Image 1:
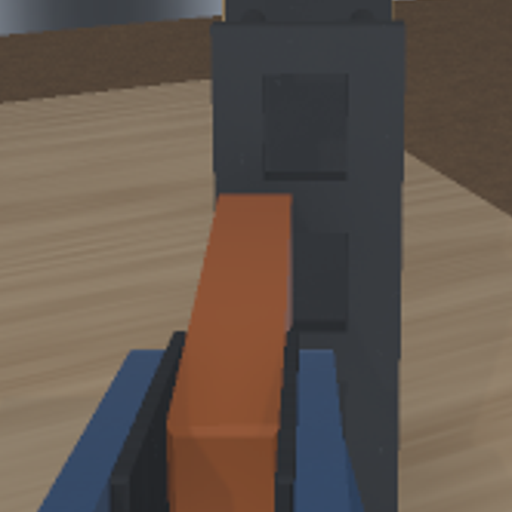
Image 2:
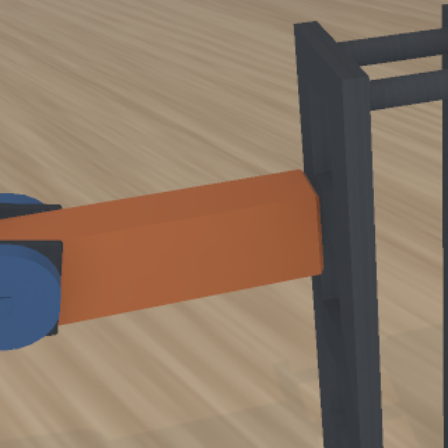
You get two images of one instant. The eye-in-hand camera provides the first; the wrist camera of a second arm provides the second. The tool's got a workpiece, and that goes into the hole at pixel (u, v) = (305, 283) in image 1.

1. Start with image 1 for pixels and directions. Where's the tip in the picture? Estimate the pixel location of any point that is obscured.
[255, 239]
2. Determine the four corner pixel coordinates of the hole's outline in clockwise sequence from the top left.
[264, 233], [347, 232], [346, 332], [265, 332]
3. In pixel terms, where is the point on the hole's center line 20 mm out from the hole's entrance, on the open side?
[305, 343]
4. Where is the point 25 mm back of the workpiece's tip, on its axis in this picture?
[247, 310]
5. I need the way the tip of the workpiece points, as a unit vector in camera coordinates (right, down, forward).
[0.01, -0.20, 0.98]
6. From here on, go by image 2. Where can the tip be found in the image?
[314, 220]
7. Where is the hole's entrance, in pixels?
[329, 279]
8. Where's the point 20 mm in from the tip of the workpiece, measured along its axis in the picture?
[212, 238]
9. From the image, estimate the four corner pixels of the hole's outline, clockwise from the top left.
[316, 218], [336, 254], [342, 341], [322, 300]
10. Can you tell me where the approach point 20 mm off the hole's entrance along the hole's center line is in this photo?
[225, 299]
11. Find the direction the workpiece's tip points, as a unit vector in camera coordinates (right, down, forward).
[0.96, -0.16, 0.24]
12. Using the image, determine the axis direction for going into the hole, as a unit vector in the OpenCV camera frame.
[0.96, -0.16, 0.24]
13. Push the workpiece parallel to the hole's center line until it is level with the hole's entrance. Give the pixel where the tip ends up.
[315, 220]
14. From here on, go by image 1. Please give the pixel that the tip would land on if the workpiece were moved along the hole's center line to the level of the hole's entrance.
[255, 239]
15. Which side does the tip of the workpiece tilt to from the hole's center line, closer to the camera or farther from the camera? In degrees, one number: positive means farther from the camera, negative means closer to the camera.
0.0
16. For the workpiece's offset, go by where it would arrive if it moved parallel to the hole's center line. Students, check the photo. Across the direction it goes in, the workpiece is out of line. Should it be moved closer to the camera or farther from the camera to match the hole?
Farther
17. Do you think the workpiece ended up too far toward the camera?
Yes
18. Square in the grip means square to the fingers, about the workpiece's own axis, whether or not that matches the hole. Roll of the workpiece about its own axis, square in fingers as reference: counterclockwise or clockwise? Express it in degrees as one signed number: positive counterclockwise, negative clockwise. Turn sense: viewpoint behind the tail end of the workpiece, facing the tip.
0.2
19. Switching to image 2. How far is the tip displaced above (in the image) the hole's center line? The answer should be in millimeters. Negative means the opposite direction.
12
